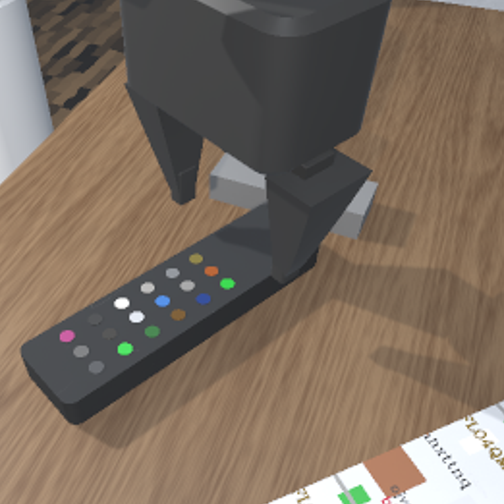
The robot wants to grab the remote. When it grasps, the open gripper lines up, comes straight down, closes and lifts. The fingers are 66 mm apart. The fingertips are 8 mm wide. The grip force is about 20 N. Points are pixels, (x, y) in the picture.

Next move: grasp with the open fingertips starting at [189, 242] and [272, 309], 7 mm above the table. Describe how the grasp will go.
It's held firmly, and lifts cleanly.
